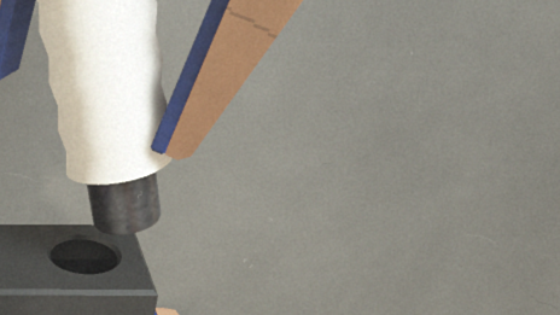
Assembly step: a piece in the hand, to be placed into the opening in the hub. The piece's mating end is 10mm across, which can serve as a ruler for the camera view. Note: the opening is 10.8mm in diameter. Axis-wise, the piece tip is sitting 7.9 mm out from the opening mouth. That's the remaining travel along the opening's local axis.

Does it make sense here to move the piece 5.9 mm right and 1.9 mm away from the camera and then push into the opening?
Not yet. That move goes the wrong way. Tilt the piece's tail end 15° right and 3° towards the camera, pivoting on its tip. Shift the piece 5.9 mm left and 1.9 mm away from the camera. Then slide it straight in.
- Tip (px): (127, 220)
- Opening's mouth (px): (84, 253)
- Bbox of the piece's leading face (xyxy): [95, 206, 159, 234]
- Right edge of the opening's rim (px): (118, 257)
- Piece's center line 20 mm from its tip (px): (107, 87)
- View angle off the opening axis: 58°
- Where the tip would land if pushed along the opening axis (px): (120, 264)
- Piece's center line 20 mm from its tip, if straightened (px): (146, 87)
